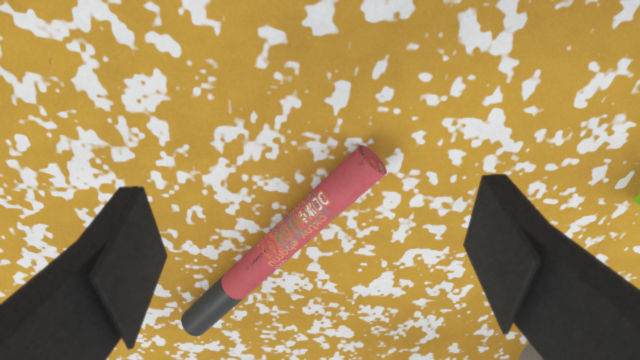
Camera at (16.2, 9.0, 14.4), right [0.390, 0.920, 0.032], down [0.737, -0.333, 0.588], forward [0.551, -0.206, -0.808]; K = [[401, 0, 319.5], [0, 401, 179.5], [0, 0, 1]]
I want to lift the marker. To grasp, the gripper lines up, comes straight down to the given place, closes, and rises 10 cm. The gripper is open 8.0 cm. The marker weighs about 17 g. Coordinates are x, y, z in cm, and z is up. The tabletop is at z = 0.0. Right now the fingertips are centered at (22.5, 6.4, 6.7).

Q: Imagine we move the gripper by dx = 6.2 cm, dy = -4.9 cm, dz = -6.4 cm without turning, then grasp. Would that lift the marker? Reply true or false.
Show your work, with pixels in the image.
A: Open fingertips: (190, 252) and (352, 246)
Their height above the table: 0.4 cm
Way in: clear.
The fingers overlap it by 1.3 cm from their tips.
Width at the pads: 4.0 cm
Once gripped, the pads press on it head-on.
Weight: about 17 g
Center of mass: (269, 253), 0.2 cm horizontally from the middle of where it's gripped
The pads can hold that.
Answer: true

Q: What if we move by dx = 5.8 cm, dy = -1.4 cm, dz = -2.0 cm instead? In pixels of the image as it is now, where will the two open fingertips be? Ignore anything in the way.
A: (234, 302) and (443, 294)

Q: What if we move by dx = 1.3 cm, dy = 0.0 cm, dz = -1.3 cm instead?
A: (197, 222) and (464, 213)
